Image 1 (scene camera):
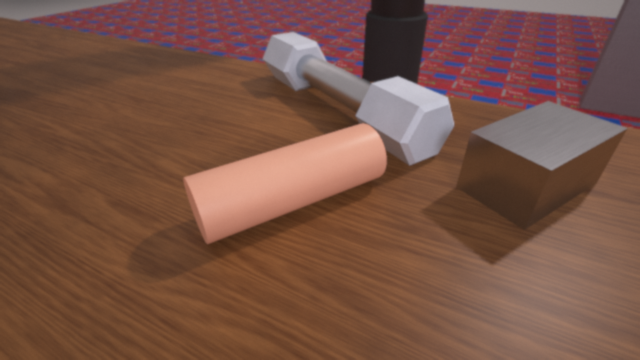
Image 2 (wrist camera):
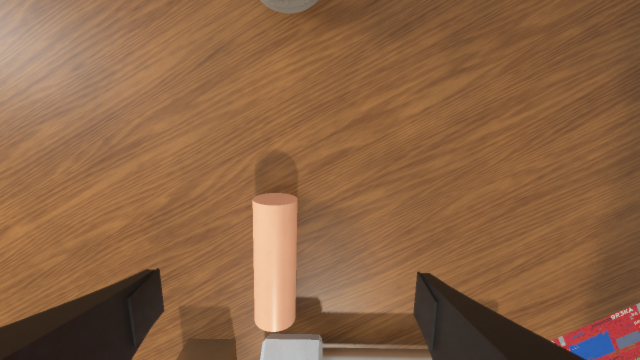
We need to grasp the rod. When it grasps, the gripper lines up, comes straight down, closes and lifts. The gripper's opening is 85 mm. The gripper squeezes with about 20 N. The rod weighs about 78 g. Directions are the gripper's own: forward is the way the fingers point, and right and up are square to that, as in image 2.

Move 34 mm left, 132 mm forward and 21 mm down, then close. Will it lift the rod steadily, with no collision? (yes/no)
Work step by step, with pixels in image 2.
Open fingertips: [209, 215] and [317, 217]
Their height above the table: 9 mm
Way in: clear.
The fingers overlap it by 24 mm from their tips.
Width at the pads: 33 mm
Once gripped, the pads press on it head-on.
Weight: about 78 g
Center of mass: [275, 260], 34 mm horizontally from the middle of where it's gripped
The pads can hold that.
Answer: yes

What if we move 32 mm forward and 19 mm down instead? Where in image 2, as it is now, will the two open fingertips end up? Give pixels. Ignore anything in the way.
[203, 285] and [390, 288]

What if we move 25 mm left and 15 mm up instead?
[82, 248] and [343, 251]

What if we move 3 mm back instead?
[158, 294] and [417, 298]
